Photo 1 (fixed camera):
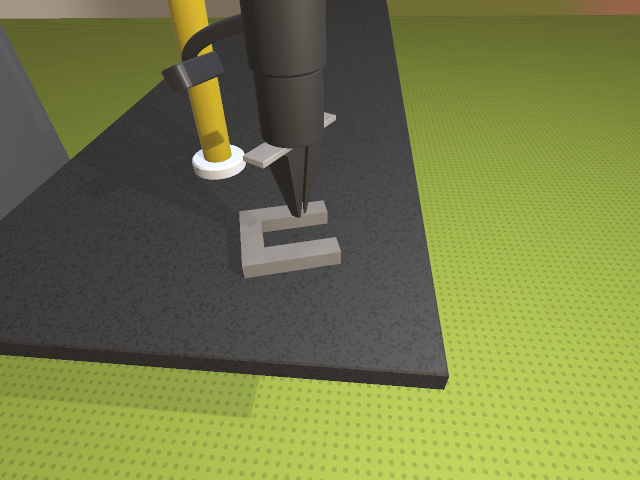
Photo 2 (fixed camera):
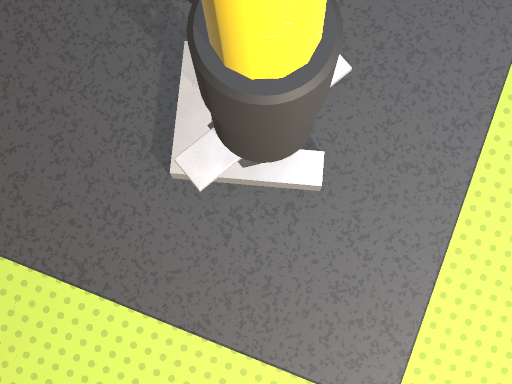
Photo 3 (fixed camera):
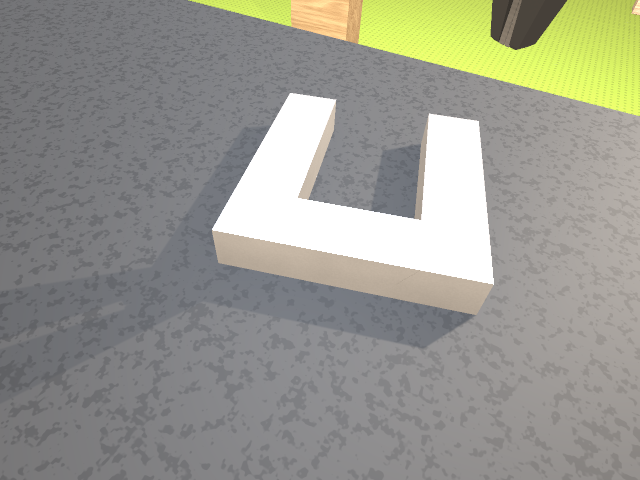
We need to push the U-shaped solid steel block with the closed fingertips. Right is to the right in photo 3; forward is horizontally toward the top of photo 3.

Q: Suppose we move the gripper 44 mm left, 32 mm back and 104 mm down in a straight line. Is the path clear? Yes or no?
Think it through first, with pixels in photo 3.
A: Path of the gripper's tip: [511, 43] to [371, 271]
Height above the table: 80 mm to -24 mm
After 68 mm, a finger hits the U-shaped solid steel block at [424, 184].
Answer: No
